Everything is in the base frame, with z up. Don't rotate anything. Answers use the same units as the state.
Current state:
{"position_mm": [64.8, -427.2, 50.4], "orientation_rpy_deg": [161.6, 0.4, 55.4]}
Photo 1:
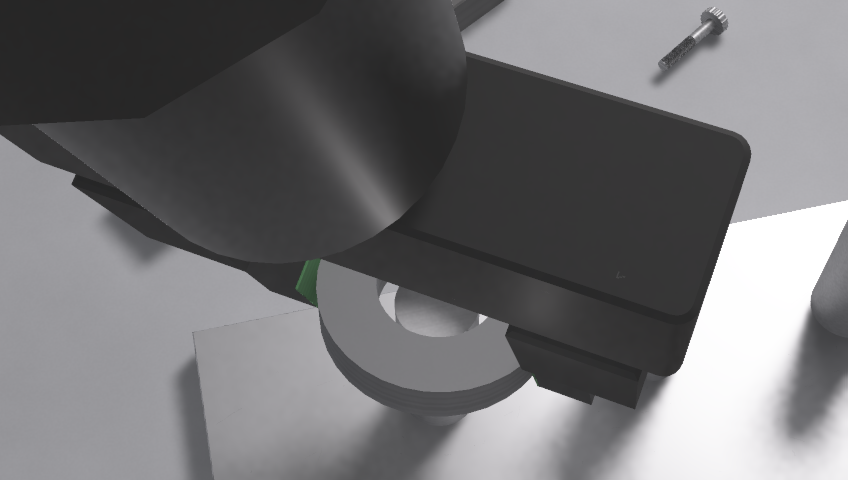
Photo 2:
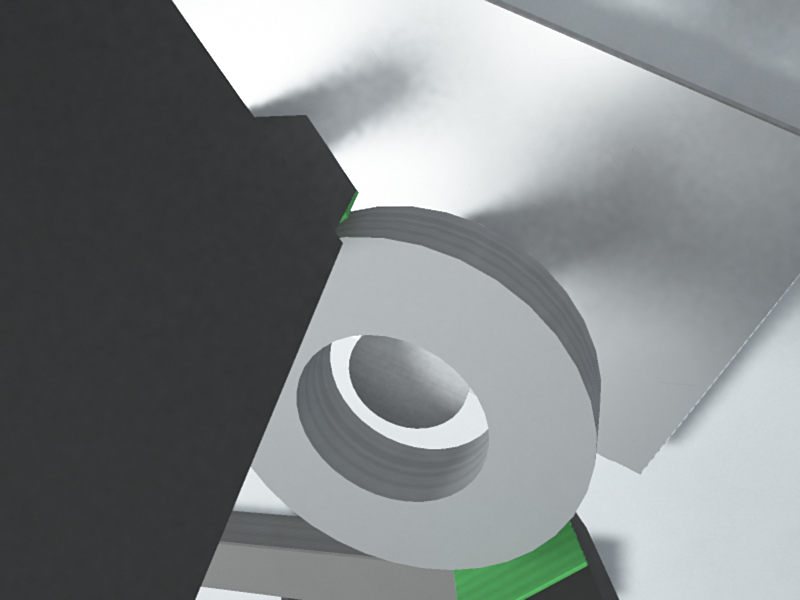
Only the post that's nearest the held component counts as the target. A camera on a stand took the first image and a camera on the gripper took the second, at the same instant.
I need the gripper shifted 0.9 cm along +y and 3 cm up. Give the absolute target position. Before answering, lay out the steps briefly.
Now at [64.8, -427.2, 50.4]
Move by [0.0, 9.0, 30.0]
x: 64.8 + 0.0 = 64.8
y: -427.2 + 9.0 = -418.2
z: 50.4 + 30.0 = 80.4
Answer: [64.8, -418.2, 80.4]
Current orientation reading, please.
[161.6, 0.4, 55.4]
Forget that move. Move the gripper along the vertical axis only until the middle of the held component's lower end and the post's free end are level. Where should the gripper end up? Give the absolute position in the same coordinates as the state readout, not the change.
[64.8, -427.2, 45.5]
